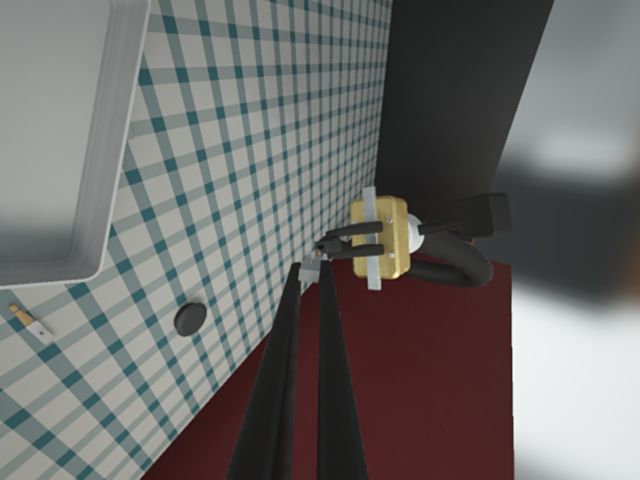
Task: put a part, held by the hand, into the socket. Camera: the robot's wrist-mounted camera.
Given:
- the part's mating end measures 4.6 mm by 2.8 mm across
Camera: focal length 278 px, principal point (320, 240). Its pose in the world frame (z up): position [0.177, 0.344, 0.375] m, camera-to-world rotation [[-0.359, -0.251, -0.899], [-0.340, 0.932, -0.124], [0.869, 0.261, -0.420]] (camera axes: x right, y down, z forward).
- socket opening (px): (320, 246)
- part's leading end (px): (316, 251)
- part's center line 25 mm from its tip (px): (313, 260)
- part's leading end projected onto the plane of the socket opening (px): (324, 249)

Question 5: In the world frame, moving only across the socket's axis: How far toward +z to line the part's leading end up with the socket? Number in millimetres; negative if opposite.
-3

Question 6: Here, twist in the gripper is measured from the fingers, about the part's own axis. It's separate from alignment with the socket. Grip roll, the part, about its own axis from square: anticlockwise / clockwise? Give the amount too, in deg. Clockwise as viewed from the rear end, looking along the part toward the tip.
Can't tell exactly from this view: somewhere between 23.0° clockwise and 15.0° anticlockwise. I'd look again from closer, or from another side.

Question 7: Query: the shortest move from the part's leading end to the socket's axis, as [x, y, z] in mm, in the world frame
[0.5, -1.1, -2.9]

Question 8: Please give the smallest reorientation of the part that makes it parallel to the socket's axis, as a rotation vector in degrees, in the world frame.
[-7, 21, -1]

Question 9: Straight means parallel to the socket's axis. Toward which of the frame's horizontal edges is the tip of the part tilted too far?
Toward the top edge

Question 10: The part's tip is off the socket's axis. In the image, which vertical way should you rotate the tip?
Down

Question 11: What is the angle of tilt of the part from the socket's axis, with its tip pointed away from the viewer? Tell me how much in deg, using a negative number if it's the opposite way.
19.7

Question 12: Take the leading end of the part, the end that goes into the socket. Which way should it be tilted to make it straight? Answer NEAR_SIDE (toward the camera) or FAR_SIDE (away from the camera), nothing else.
NEAR_SIDE

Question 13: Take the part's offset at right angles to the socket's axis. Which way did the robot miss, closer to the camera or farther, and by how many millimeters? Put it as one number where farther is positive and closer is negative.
-2 mm

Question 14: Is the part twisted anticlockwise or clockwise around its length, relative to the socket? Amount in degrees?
Unclear from this view: somewhere between 31.0° clockwise and 7.0° anticlockwise. A closer look or another angle would help.

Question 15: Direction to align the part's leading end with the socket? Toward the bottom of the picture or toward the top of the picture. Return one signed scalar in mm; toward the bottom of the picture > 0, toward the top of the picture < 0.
-2

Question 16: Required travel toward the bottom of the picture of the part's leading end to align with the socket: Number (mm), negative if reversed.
-2
